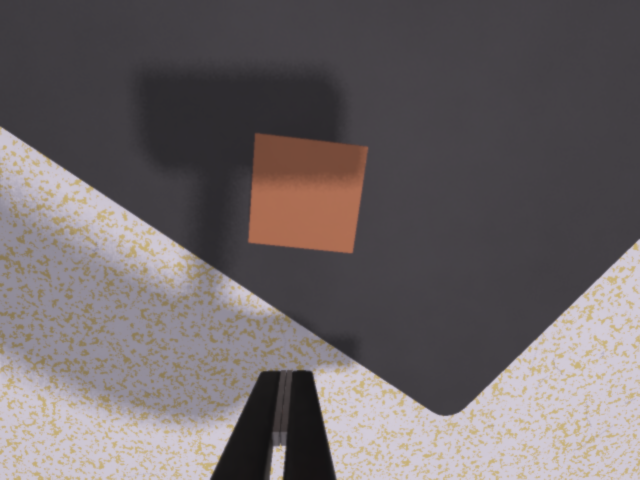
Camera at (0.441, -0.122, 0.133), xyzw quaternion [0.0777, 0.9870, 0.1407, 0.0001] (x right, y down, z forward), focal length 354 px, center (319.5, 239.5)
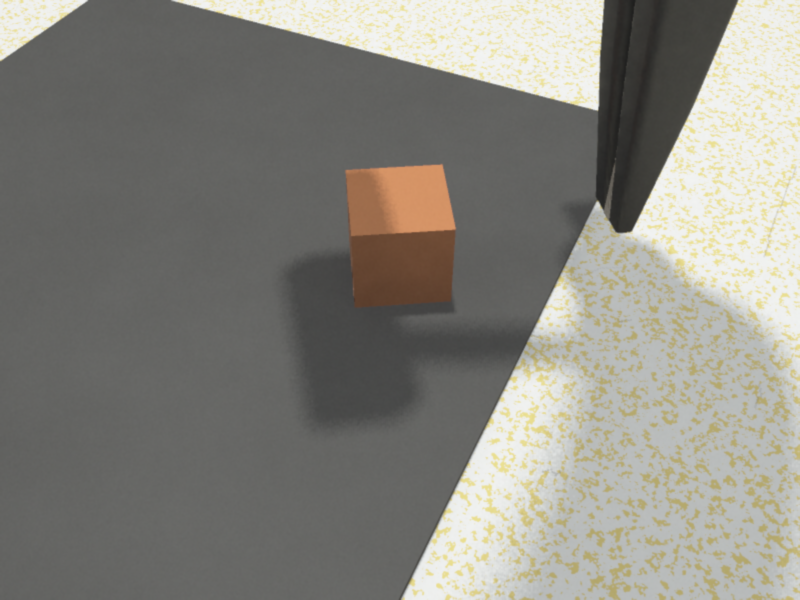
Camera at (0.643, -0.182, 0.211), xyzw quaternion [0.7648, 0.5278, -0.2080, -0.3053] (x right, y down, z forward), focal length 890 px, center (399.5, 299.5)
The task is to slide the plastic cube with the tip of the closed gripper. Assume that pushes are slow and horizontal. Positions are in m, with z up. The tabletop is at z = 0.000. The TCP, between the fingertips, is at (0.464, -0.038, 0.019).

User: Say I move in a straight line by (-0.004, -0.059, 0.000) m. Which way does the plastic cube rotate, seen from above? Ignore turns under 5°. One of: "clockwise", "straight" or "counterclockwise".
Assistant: clockwise

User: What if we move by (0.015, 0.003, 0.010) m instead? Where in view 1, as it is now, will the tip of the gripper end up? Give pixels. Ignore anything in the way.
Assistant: (244, 406)

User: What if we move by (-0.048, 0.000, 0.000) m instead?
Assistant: (413, 356)

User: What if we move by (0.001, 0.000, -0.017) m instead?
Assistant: (287, 350)
